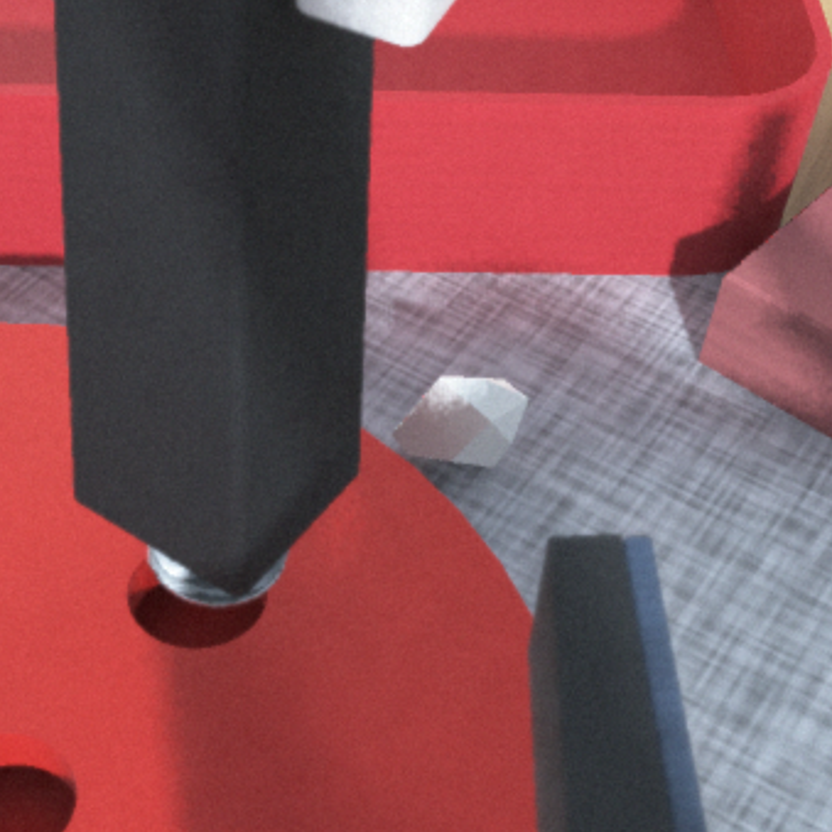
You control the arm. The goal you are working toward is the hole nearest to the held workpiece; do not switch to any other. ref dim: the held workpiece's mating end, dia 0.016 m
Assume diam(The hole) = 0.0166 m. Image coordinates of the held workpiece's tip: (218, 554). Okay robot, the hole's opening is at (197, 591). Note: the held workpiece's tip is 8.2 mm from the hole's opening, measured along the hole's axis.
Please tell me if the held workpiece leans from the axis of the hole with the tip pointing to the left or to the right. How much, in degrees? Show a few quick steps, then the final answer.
Tip at (218, 554)
50 mm back along its center line: (217, 190)
If it were straight, that would be at (197, 178)
The difference has a component of 19.7 px to the right
At about 11.74 px/mm, that's 19.7 / 11.74 = 1.7 mm
Its top leans asin(1.7 / 50) = 2° that way, so its tip points to the left
Final answer: left, 2°
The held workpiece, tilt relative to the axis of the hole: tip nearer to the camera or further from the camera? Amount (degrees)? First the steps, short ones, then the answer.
If it were straight, the held workpiece would be seen about 40° from end-on
It's seen about 38° from end-on
Its top leans 40 - 38 = 2° nearer to the camera, so its tip points further from the camera
Final answer: further, 2°
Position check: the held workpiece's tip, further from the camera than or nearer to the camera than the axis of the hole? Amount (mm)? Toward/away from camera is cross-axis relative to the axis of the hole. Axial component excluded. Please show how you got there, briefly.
Tip at (218, 554), hole at (197, 591)
Gap along the axis ≈ 8.2 mm
Pushed straight in, it lands at (221, 599)
Its miss has a component of 9.0 px nearer to the camera
Scale that way ≈ 6.68 px/mm
Offset = 9.0 / 6.68 = 1.3 mm
Final answer: nearer, 1.3 mm
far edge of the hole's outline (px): (194, 538)
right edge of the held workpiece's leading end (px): (282, 551)
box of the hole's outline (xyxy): [126, 538, 267, 648]
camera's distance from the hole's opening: 17.7 cm
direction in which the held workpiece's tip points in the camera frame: [-0.05, 0.55, 0.83]
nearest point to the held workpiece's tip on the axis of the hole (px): (194, 546)
